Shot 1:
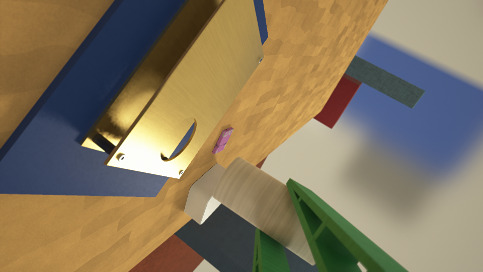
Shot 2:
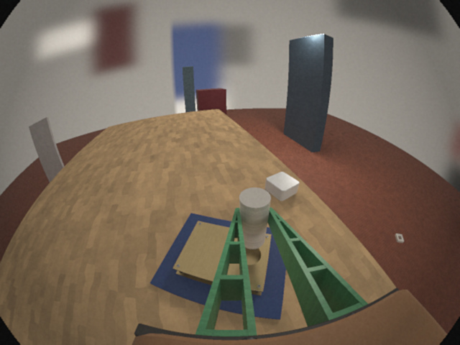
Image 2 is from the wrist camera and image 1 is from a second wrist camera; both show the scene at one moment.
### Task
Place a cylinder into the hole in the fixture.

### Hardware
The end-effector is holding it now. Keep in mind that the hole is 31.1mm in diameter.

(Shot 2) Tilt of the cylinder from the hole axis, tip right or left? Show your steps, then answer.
Tip at (252, 239)
50 mm back along its center line: (254, 205)
If it were straight, that would be at (257, 205)
The difference has a component of 2.4 px left
At about 1.13 px/mm, that's 2.4 / 1.13 = 2.1 mm
Its tail end leans asin(2.1 / 50) = 2° that way, so its tip points right
=> Right
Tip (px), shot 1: (227, 177)
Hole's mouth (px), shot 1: (179, 139)
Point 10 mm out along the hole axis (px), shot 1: (192, 149)
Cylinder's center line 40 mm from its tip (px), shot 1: (290, 218)
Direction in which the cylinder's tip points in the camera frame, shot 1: [-0.83, -0.50, 0.26]
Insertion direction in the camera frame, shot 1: [-0.81, -0.53, 0.26]
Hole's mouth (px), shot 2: (249, 254)
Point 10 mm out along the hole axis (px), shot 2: (249, 250)
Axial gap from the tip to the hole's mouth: 37.3 mm
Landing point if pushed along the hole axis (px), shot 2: (249, 255)
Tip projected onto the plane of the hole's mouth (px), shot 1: (176, 141)

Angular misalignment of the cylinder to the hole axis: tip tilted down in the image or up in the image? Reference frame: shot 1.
Down
